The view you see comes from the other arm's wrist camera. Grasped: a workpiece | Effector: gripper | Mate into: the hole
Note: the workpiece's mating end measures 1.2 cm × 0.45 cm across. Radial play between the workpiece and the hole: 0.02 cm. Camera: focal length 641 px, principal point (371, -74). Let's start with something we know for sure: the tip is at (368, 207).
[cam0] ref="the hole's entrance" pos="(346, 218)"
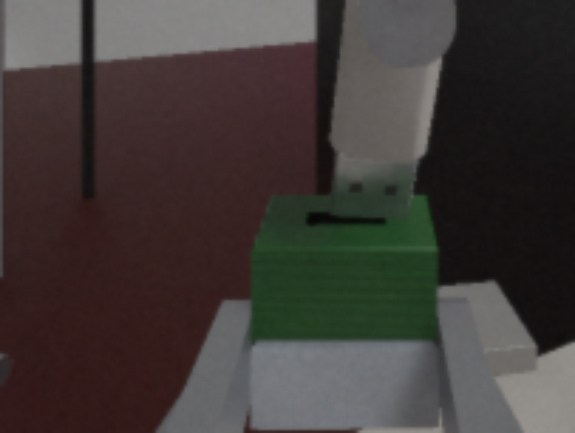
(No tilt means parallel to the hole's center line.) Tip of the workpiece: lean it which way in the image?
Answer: Right
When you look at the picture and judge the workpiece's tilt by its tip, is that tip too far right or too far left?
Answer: The tip is too far left.
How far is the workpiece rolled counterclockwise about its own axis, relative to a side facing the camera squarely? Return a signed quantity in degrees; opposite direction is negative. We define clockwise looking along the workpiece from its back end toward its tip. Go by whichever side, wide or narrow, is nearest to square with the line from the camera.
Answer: 8
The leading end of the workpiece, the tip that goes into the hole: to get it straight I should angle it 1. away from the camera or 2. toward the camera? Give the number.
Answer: 2
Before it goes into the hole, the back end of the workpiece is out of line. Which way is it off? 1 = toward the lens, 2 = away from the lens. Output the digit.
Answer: 1
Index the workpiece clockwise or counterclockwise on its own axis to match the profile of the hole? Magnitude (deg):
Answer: clockwise, 3°
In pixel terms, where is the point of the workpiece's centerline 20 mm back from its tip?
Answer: (384, 98)
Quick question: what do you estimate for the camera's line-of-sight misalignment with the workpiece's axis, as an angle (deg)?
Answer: 47°
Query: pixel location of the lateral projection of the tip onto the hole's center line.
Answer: (346, 209)
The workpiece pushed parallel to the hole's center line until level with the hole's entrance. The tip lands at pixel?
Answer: (368, 216)
